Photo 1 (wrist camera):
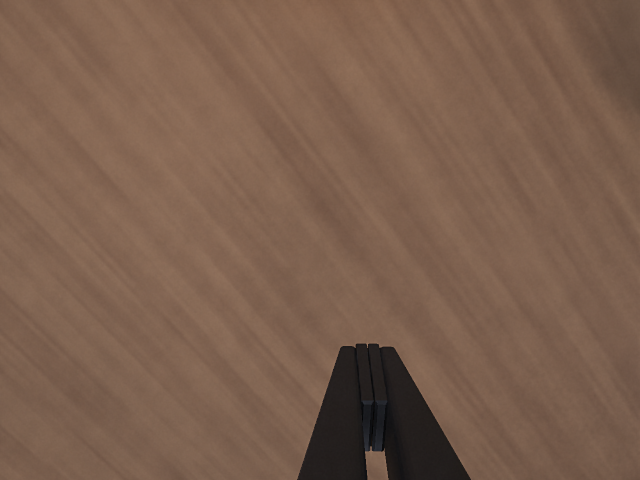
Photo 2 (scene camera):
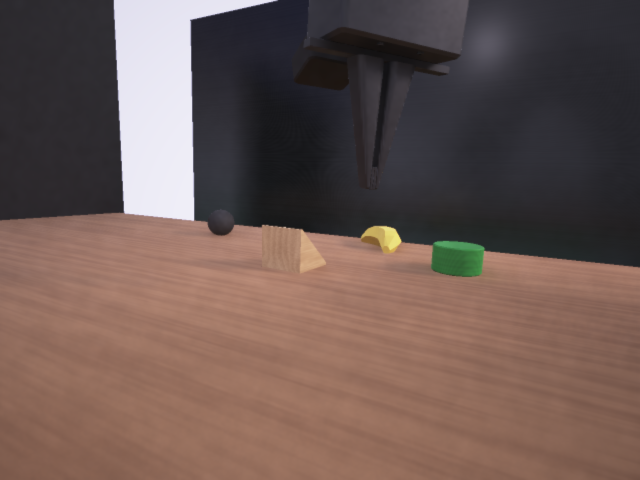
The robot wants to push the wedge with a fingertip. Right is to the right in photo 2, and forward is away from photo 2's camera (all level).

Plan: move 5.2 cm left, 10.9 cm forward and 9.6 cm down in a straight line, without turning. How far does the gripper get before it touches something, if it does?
About 11.5 cm
